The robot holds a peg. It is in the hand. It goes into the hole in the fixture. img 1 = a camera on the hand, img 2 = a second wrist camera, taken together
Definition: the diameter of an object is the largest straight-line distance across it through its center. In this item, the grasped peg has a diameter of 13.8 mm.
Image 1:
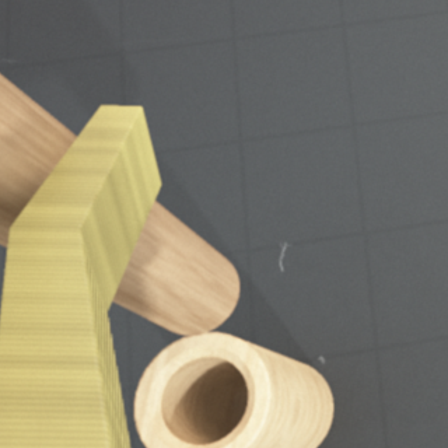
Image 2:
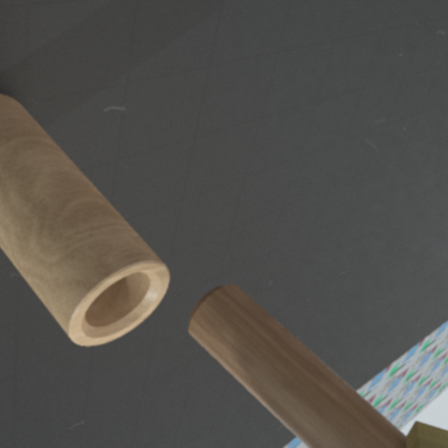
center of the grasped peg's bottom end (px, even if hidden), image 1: (200, 294)
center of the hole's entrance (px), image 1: (202, 399)
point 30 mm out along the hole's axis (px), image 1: (136, 390)
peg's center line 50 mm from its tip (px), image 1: (59, 203)
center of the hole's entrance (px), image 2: (122, 304)
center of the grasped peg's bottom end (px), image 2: (208, 304)
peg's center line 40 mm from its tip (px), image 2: (345, 430)
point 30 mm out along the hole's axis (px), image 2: (212, 412)
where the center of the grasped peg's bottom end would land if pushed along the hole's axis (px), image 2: (187, 281)
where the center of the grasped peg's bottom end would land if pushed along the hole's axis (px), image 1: (213, 301)
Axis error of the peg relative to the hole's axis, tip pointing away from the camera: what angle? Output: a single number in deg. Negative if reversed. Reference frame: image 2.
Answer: -1
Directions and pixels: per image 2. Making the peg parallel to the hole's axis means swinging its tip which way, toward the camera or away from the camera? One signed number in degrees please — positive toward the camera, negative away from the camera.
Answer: -1
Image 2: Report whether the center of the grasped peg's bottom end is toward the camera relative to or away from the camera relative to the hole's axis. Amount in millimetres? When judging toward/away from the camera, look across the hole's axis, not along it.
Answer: away, 10.2 mm
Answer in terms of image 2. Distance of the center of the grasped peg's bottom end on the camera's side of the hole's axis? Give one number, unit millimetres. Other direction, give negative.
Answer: -10.2
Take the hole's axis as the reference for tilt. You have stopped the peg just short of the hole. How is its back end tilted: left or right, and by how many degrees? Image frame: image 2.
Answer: Right, 4°
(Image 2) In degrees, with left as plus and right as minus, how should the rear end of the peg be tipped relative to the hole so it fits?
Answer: +4°
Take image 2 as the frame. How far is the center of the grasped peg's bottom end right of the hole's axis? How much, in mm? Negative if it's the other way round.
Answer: +12.5
